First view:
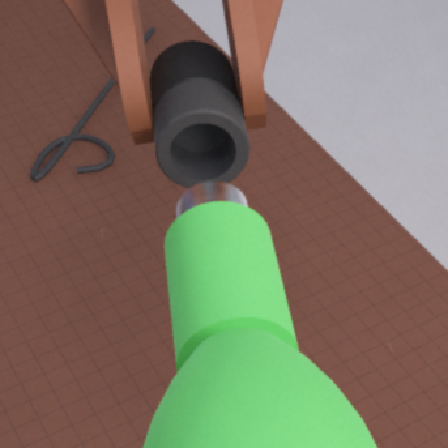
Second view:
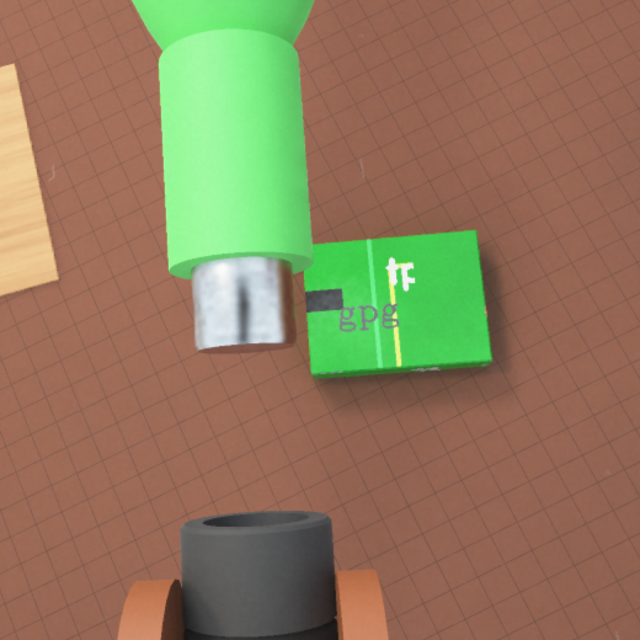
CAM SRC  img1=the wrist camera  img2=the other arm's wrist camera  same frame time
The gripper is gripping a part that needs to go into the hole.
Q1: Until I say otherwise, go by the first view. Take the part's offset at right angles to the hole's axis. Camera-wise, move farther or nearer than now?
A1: Farther
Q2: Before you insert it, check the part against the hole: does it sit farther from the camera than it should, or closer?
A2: Closer
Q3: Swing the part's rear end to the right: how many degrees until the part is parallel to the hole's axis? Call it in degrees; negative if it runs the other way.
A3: -1
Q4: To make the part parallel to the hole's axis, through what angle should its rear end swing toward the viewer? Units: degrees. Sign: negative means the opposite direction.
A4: 0
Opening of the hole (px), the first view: (203, 152)
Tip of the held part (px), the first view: (211, 208)
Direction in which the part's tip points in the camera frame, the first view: [-0.19, -0.70, 0.69]
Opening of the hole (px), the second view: (255, 519)
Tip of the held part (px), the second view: (246, 348)
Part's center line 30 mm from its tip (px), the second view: (229, 66)
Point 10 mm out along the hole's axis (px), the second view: (251, 418)
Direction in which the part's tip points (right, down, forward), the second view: [0.07, 0.99, -0.13]
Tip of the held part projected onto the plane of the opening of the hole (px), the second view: (254, 521)
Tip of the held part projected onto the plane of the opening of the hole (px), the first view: (202, 143)
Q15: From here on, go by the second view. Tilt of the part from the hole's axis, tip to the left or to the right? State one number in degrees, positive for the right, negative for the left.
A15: 1
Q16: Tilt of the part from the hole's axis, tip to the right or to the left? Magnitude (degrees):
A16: Right, 1 degree
